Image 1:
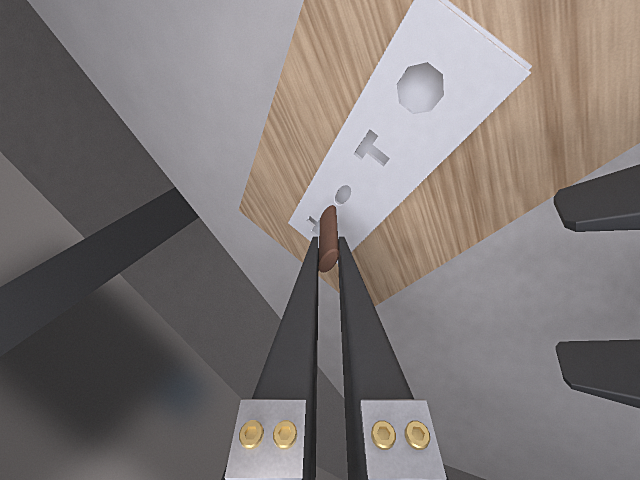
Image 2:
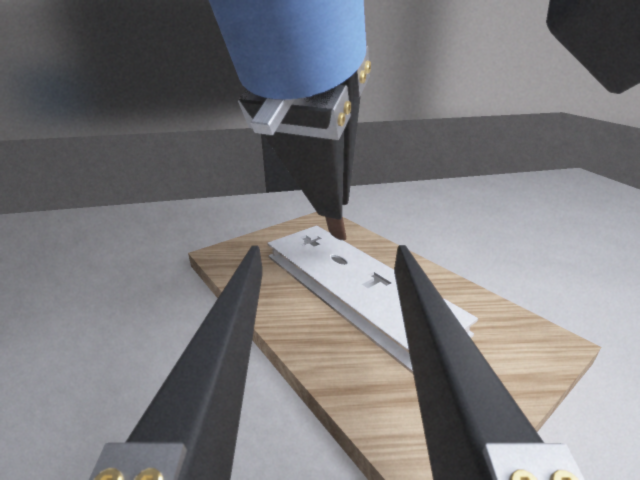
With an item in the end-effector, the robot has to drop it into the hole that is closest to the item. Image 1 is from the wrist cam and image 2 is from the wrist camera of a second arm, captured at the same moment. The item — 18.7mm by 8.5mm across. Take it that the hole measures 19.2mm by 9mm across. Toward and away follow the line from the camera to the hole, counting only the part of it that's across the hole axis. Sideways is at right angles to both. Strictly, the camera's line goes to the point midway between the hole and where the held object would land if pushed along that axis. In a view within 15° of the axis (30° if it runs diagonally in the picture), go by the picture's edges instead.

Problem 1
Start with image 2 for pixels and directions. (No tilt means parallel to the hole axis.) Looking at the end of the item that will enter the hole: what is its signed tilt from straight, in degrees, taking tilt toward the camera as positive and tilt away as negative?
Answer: -28°
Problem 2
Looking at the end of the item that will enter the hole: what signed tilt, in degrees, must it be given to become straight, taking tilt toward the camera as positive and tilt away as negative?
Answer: 28°
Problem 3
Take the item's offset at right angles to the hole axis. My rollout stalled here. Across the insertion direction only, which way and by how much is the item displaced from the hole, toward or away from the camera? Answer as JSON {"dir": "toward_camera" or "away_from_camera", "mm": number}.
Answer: {"dir": "toward_camera", "mm": 1}
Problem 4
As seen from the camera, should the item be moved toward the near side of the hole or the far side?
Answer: far
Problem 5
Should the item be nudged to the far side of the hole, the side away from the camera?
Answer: Yes
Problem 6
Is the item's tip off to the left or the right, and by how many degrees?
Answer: The right, 8°
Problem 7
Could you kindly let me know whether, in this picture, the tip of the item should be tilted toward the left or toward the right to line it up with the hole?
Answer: The tip should be tilted toward the left.
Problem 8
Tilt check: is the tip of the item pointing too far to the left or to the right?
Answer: right
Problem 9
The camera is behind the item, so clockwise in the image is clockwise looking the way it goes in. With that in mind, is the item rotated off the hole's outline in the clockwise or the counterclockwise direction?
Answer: It's rotated off in the counterclockwise direction.
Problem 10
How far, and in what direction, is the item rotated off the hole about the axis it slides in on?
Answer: 5 degrees counterclockwise
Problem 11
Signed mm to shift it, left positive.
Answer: -1 mm
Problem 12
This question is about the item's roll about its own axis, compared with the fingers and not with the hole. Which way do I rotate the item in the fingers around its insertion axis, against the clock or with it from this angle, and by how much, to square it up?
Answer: Against the clock, 24°
